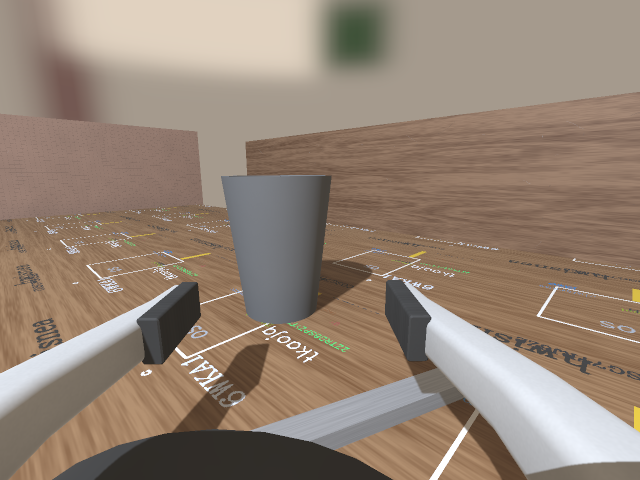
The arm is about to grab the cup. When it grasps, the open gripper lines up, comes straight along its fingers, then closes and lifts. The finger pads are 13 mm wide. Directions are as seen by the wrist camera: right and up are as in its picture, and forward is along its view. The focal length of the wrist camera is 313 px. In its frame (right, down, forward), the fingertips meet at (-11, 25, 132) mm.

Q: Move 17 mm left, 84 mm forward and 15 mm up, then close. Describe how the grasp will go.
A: It's held firmly, and lifts cleanly.

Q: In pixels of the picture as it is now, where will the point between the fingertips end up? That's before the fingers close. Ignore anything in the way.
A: (278, 254)

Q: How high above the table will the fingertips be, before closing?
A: 43 mm
